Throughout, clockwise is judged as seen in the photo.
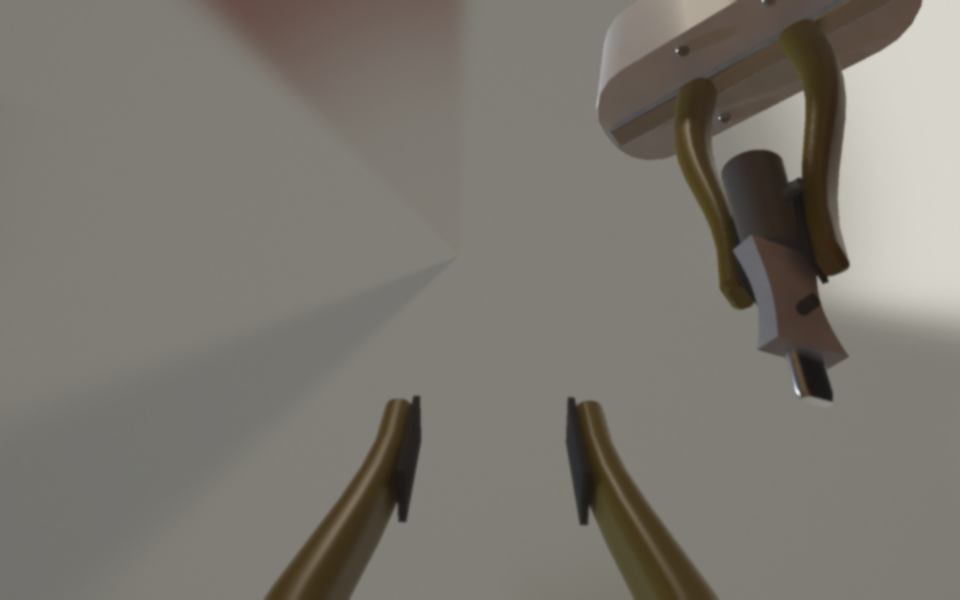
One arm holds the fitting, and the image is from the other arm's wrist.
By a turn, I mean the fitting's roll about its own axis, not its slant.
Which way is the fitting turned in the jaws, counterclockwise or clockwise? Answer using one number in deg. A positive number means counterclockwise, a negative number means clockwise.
25.1
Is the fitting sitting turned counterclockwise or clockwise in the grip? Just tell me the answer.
Counterclockwise
